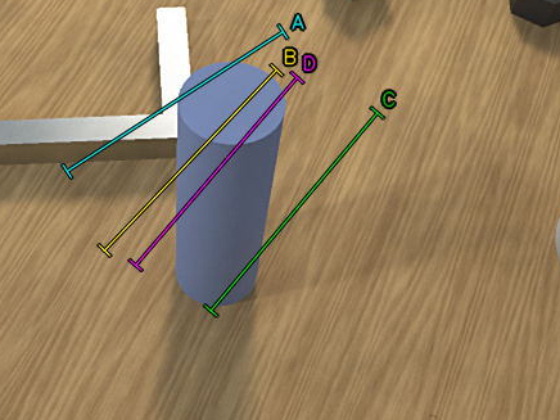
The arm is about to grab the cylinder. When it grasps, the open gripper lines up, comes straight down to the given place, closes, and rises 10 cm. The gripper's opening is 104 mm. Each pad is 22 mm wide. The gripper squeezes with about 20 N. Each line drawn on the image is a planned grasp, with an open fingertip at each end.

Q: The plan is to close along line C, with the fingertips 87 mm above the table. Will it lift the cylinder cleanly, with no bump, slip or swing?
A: No.
